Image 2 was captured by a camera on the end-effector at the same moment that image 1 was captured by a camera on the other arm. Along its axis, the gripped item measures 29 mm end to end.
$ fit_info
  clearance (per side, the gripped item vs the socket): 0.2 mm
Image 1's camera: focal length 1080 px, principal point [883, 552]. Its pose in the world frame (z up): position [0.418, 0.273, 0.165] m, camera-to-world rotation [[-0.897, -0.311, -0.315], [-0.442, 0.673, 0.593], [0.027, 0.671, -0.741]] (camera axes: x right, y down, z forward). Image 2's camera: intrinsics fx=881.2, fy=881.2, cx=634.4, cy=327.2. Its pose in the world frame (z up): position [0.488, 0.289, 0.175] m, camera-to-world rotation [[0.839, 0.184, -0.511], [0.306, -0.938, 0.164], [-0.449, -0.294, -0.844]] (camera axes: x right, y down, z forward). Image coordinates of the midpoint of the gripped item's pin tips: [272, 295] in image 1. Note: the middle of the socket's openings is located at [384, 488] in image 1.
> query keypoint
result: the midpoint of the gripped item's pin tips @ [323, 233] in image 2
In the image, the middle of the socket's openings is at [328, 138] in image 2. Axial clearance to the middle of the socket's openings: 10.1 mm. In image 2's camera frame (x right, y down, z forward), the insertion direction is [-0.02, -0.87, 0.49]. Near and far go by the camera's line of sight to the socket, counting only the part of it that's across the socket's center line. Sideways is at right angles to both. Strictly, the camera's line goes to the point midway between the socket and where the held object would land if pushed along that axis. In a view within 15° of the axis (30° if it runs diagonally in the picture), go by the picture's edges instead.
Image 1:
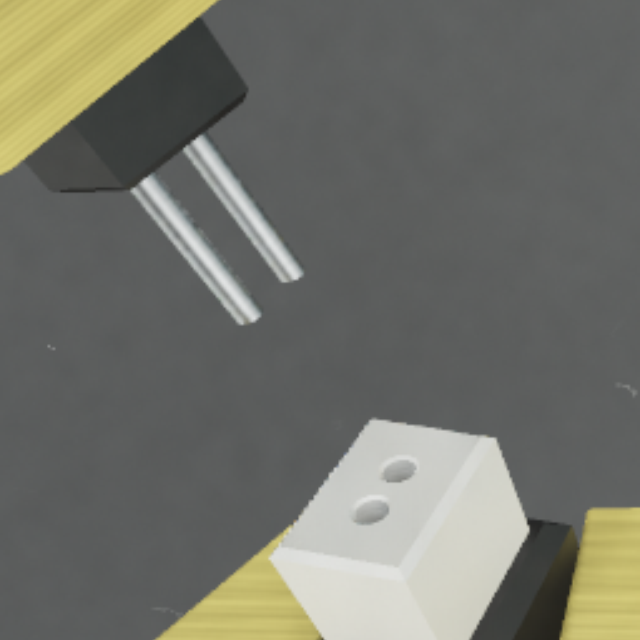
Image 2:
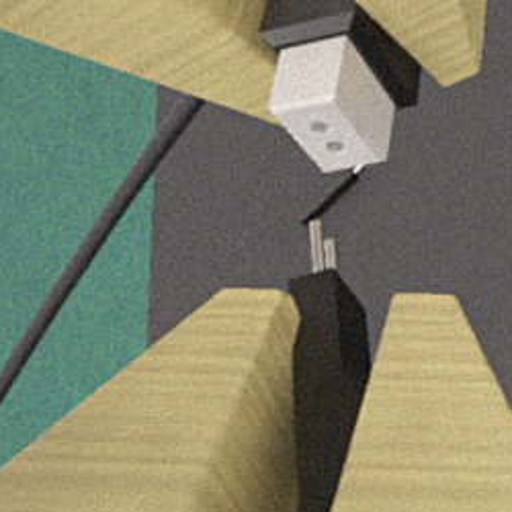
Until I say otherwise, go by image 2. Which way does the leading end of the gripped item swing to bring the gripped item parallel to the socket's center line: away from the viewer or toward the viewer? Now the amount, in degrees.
8° toward
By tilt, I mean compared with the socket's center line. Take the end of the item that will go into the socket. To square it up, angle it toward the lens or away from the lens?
Toward the lens
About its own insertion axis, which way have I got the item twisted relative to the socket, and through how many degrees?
Clockwise, through 6 degrees.
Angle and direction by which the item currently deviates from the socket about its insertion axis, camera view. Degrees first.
6° clockwise
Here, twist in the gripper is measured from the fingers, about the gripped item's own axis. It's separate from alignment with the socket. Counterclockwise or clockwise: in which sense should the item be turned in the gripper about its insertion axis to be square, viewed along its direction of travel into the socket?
Clockwise
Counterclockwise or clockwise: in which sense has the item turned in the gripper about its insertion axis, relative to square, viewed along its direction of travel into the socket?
Counterclockwise
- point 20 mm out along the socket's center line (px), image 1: [156, 40]
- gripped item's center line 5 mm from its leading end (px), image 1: [180, 175]
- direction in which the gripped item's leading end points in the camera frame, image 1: [0.22, 0.65, 0.73]
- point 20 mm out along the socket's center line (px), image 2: [290, 338]
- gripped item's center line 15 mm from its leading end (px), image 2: [335, 389]
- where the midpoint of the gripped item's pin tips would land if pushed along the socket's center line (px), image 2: [340, 138]
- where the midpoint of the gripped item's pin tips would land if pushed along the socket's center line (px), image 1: [368, 479]
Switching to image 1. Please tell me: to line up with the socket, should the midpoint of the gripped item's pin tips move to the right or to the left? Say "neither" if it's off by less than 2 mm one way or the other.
neither
